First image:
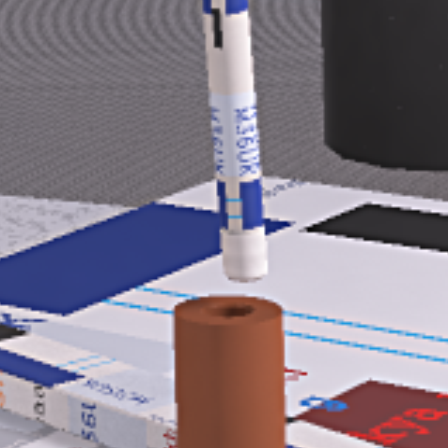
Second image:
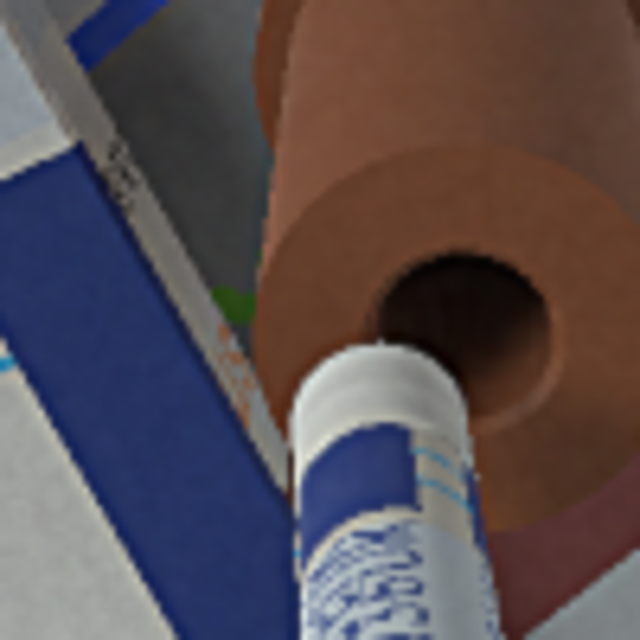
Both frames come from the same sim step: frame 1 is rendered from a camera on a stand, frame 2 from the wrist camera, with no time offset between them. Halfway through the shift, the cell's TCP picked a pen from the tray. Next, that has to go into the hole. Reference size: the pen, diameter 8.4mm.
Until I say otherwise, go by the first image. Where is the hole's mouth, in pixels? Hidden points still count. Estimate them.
[228, 309]

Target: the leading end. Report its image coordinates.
[246, 277]

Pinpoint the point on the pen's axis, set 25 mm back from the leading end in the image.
[236, 152]

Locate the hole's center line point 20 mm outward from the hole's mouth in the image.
[225, 209]

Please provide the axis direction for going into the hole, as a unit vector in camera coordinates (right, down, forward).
[0.05, 0.99, 0.13]

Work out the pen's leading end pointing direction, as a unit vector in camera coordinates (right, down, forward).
[0.10, 0.98, 0.17]

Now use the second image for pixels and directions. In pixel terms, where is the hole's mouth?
[464, 341]

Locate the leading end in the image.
[378, 417]

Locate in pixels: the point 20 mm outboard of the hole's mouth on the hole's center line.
[463, 520]

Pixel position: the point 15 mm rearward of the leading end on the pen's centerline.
[391, 547]

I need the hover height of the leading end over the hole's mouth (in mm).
6

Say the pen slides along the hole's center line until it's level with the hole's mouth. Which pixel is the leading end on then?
[380, 368]

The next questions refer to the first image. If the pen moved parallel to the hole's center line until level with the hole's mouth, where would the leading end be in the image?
[246, 306]

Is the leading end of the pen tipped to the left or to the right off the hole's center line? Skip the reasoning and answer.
Right

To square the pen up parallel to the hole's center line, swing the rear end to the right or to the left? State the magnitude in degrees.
3° right

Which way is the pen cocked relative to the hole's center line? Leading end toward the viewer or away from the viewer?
Away

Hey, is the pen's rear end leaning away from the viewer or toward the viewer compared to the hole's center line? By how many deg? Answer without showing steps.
3° toward

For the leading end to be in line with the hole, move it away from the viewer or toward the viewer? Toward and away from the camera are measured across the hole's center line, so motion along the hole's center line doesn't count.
Toward
